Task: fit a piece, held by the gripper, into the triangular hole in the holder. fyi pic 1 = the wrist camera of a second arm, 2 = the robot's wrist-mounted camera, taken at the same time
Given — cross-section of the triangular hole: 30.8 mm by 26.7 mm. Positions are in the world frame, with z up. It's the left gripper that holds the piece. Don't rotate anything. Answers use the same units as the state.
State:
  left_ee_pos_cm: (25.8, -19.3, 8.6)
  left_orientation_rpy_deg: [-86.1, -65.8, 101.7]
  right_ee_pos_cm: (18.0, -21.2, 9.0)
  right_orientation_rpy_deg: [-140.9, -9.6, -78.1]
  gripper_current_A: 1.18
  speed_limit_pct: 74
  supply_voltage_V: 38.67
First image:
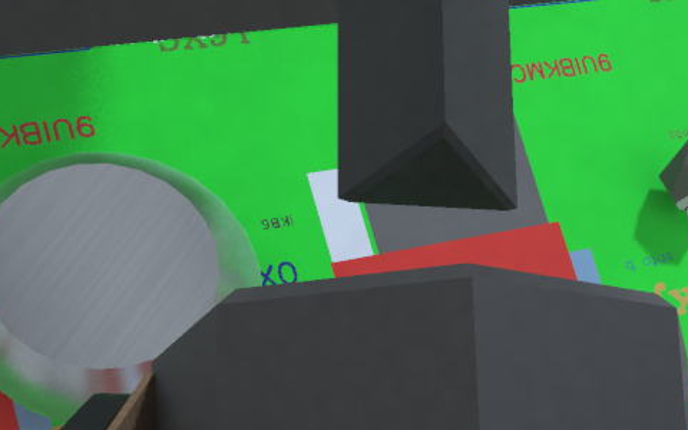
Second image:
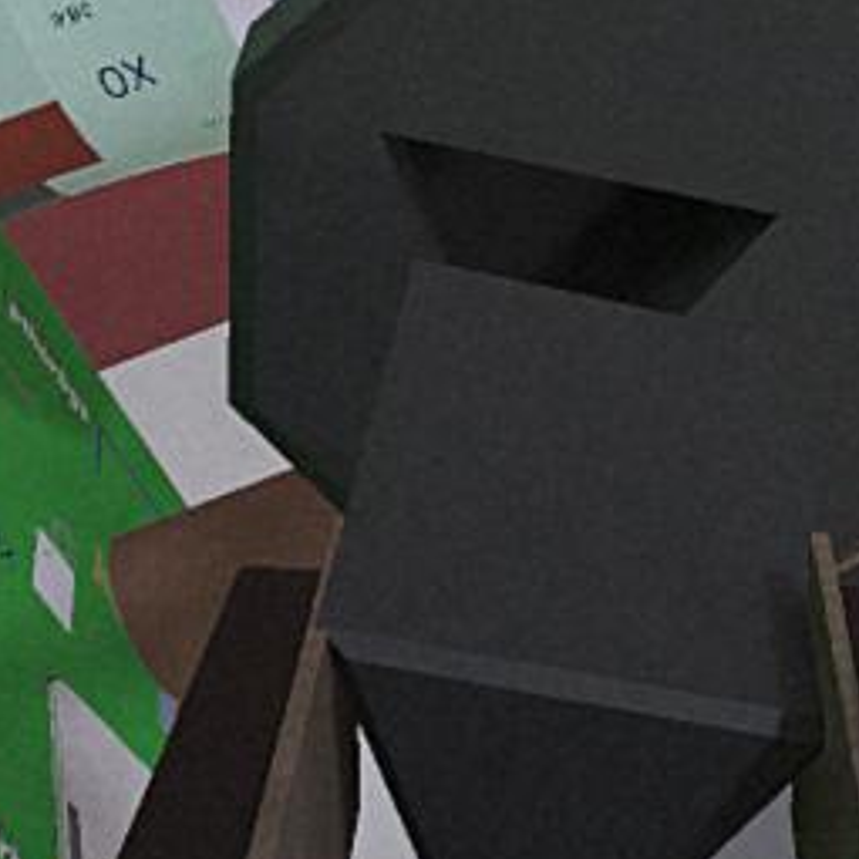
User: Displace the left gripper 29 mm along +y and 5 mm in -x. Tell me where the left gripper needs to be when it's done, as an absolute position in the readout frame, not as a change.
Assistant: (25.3, -16.4, 8.6)
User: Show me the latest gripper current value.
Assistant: 1.18 A
